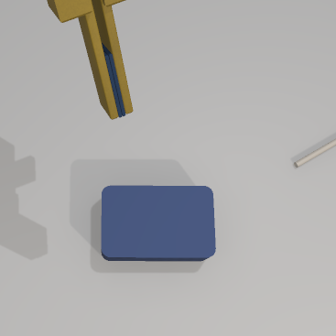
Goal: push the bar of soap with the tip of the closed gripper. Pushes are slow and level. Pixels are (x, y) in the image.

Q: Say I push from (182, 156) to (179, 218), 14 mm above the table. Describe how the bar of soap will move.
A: It slides, and turns clockwise by about 25° (seen from above).
